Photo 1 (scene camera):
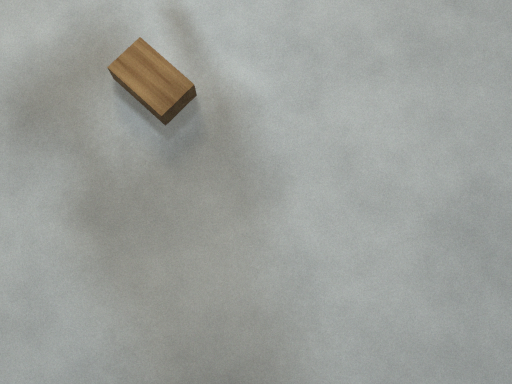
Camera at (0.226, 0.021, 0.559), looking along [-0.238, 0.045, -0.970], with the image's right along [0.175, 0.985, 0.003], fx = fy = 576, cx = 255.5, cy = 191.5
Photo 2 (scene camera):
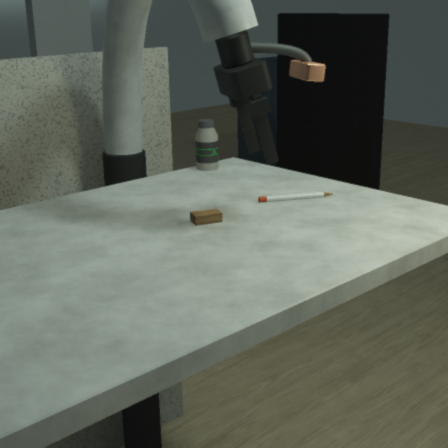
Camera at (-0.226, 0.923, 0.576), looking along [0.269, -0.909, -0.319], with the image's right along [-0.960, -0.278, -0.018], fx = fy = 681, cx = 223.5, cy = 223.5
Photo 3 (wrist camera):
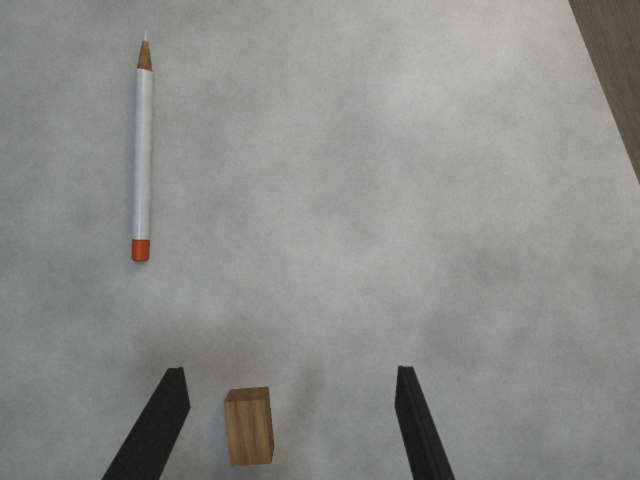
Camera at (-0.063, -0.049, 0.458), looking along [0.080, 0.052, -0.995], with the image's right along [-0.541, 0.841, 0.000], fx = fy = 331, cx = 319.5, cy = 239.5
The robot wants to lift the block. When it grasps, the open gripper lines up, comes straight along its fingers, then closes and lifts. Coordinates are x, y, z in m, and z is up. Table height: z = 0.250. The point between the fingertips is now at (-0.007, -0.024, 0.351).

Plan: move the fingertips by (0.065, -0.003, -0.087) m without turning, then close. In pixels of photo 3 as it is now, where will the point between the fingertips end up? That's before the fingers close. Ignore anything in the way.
(244, 392)

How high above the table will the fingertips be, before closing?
0.014 m

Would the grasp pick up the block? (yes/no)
yes

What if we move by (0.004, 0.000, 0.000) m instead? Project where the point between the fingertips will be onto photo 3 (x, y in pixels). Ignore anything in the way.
(285, 396)

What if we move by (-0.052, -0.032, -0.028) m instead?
(298, 206)

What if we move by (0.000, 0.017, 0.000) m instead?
(334, 412)

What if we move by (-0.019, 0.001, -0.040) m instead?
(322, 307)

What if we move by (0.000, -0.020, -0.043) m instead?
(264, 315)

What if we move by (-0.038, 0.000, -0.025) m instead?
(346, 278)

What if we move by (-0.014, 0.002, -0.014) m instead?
(318, 339)
